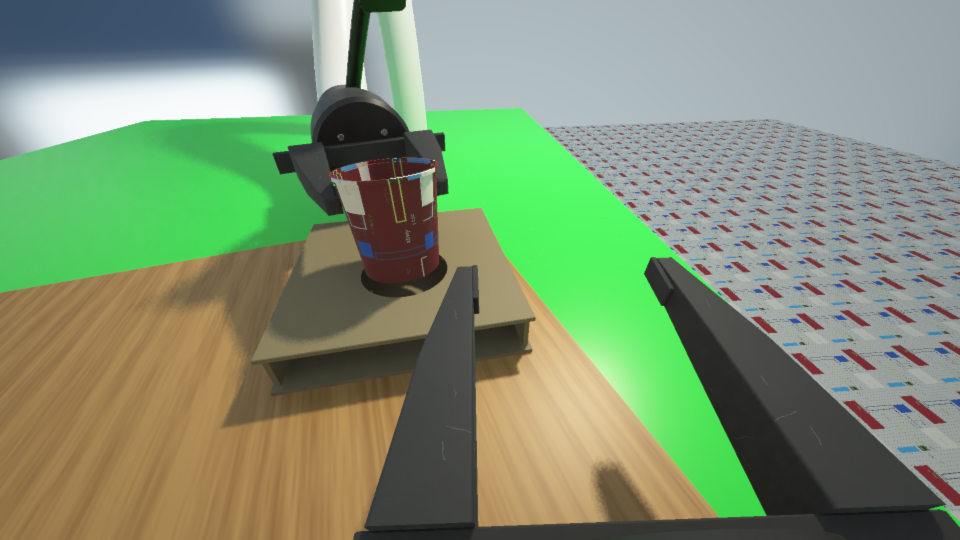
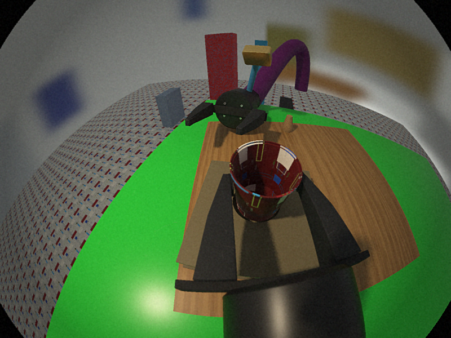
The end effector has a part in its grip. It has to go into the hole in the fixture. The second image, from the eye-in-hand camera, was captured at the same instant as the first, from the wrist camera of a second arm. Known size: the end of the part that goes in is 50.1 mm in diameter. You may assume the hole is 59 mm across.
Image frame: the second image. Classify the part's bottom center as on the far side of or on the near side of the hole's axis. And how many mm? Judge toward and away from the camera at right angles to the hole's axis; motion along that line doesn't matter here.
near side, 2.8 mm
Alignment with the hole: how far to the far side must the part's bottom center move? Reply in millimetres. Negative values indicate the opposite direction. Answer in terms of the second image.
2.8
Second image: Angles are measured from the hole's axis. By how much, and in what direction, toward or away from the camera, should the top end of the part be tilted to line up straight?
6° away from the camera
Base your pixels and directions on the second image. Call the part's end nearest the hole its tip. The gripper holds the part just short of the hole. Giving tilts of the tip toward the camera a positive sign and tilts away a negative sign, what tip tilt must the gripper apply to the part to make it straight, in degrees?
+6°
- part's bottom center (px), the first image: (403, 264)
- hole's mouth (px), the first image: (404, 270)
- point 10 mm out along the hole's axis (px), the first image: (402, 258)
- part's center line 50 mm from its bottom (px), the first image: (389, 193)
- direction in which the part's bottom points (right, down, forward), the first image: [0.05, 0.88, 0.48]
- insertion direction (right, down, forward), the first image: [0.02, 0.82, 0.57]
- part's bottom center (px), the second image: (257, 201)
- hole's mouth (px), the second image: (256, 200)
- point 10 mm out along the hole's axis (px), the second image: (257, 195)
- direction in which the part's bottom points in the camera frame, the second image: [0.05, 0.60, 0.80]
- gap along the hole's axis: 3.0 mm
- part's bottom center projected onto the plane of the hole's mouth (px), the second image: (257, 202)
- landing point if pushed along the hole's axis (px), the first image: (403, 268)
